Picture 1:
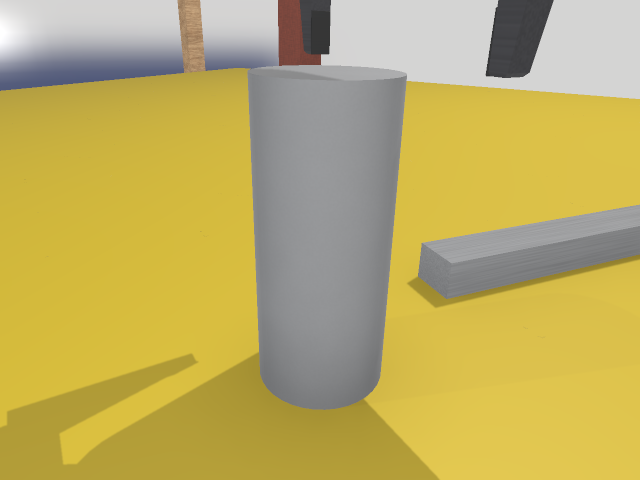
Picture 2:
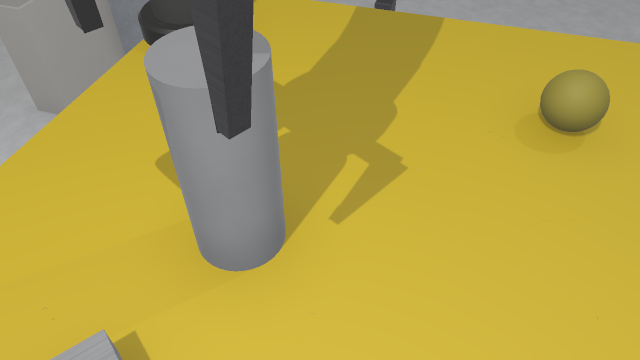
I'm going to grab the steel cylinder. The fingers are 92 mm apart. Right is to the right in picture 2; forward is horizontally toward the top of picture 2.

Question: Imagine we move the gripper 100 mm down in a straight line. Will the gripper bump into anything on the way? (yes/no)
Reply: yes
